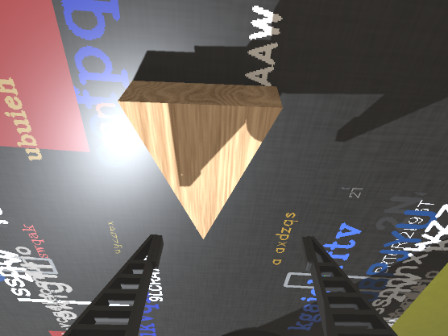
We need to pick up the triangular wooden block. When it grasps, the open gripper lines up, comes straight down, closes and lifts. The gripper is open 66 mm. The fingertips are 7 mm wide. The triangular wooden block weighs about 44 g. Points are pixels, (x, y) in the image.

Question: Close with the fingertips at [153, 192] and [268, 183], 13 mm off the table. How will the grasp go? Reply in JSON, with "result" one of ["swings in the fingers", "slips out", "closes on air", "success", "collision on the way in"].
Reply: {"result": "success"}
